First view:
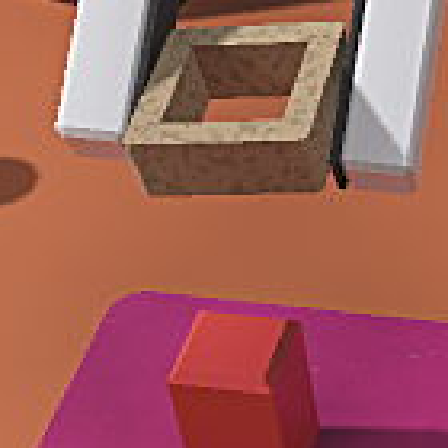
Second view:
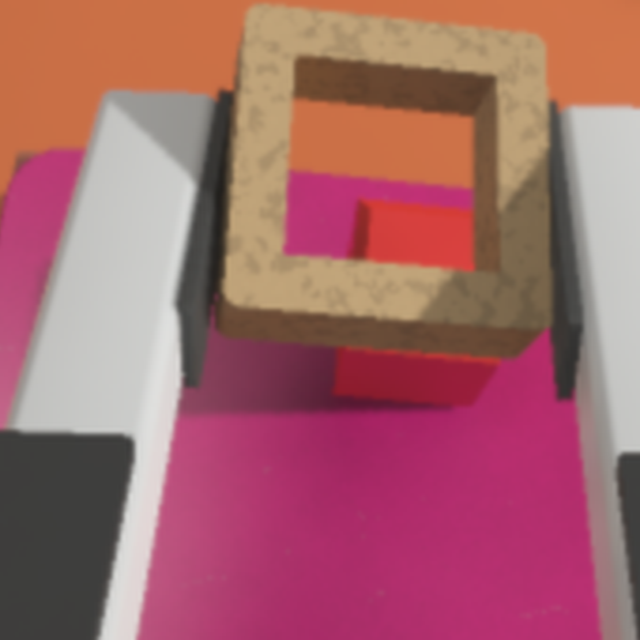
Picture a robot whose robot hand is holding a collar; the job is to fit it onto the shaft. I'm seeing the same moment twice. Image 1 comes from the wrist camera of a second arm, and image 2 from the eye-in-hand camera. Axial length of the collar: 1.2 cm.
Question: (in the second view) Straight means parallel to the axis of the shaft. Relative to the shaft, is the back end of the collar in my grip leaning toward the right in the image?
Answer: Yes

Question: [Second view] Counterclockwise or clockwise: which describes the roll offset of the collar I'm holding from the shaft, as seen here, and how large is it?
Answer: Counterclockwise, 3°.

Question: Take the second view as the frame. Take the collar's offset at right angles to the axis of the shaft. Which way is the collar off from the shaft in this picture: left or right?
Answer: left

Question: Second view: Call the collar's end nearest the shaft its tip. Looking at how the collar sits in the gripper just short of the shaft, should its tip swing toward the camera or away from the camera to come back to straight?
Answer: Its tip should swing 4° away from the camera.

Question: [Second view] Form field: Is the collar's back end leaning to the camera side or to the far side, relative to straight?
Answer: The back end leans 4° to the far side.

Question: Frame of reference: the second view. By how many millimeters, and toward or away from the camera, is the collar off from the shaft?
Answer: 8 mm toward the camera.
